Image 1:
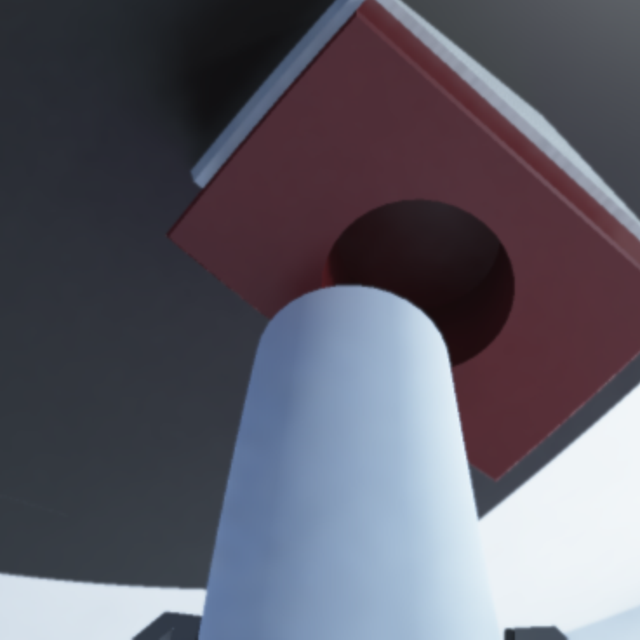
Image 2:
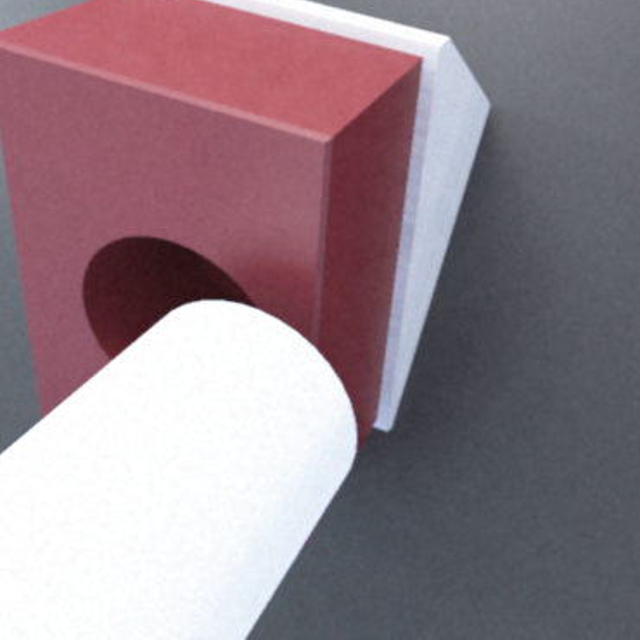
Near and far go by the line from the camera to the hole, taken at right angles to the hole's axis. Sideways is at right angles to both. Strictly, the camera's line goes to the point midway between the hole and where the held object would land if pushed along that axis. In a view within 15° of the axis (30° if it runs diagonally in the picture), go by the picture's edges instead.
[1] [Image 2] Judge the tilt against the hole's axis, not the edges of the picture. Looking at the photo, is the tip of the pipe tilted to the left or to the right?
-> To the right.
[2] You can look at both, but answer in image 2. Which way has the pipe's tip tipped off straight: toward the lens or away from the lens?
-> Away from the lens, by 2°.
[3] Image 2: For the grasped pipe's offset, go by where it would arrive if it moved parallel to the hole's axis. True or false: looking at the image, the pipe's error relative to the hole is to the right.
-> True
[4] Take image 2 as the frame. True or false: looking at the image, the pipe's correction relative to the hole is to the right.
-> False
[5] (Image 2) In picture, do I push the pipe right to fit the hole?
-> No
